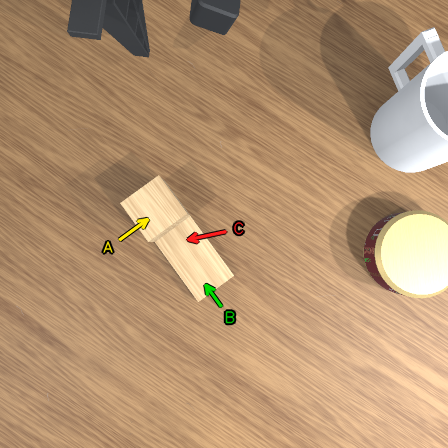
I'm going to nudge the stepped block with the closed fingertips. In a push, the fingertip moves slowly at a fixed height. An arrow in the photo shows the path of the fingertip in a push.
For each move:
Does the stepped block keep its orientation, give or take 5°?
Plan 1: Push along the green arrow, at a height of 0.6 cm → Yes
